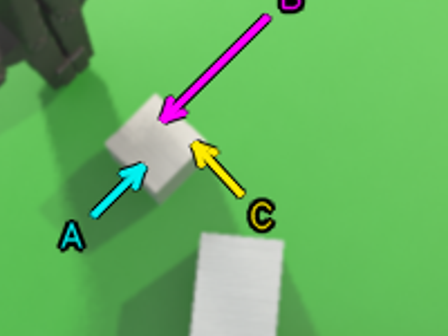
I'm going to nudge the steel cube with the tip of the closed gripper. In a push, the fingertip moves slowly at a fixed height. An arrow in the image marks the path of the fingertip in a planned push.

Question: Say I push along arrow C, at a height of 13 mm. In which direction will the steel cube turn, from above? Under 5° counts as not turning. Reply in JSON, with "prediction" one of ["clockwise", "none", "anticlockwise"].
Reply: {"prediction": "anticlockwise"}
